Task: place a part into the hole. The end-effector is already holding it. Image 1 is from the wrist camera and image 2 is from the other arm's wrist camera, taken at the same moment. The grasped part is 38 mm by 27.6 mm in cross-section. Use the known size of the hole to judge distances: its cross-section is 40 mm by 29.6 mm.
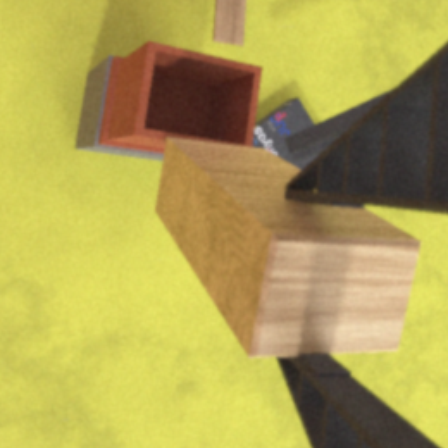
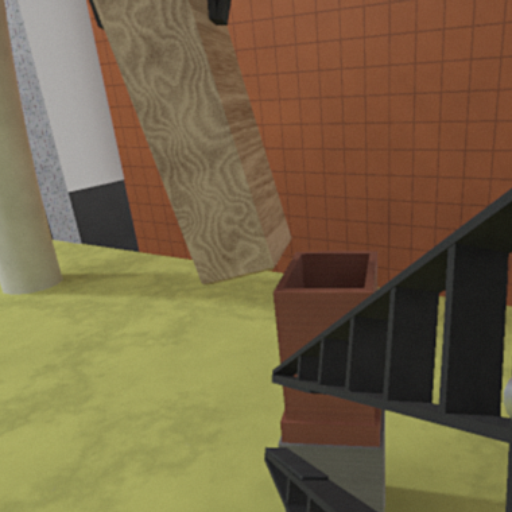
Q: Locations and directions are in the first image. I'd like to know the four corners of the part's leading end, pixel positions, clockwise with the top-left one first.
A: [168, 140], [260, 150], [249, 213], [157, 206]
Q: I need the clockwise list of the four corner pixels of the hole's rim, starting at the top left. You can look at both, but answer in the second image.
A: [301, 253], [369, 253], [364, 288], [282, 288]
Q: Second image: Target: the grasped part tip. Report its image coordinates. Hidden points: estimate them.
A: [251, 262]
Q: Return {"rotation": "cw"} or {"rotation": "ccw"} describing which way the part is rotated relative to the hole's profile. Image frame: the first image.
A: {"rotation": "ccw"}
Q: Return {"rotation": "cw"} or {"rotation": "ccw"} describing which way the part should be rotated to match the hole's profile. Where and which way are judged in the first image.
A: {"rotation": "cw"}
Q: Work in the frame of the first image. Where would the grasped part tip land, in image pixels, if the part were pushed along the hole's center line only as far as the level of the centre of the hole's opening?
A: [206, 177]
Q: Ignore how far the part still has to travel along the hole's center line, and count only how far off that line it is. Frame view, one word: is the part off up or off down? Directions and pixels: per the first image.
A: down
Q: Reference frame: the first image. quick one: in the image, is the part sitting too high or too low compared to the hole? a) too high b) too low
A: b
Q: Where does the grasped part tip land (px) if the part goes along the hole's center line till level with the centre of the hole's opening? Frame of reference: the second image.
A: [252, 274]
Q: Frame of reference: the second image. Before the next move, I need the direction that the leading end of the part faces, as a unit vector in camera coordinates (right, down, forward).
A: [0.27, 0.90, 0.36]
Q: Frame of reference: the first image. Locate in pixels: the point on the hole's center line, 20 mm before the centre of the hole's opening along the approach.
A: [219, 94]
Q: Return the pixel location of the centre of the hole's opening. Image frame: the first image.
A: [202, 99]
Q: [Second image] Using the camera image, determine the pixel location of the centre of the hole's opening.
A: [329, 269]
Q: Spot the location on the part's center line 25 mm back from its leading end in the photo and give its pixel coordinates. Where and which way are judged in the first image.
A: [229, 195]
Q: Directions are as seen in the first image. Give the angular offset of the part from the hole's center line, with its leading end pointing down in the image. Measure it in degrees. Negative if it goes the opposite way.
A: -12
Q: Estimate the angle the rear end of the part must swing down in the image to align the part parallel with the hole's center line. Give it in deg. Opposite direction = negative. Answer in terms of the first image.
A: -12
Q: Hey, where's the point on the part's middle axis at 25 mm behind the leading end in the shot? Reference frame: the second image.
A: [229, 199]
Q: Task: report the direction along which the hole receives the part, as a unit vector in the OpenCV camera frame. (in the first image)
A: [-0.50, 0.03, 0.86]
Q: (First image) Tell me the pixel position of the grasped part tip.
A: [210, 178]
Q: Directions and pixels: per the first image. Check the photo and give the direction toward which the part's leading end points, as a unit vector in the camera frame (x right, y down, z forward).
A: [-0.45, -0.18, 0.88]
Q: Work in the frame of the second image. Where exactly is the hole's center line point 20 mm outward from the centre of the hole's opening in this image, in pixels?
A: [327, 219]
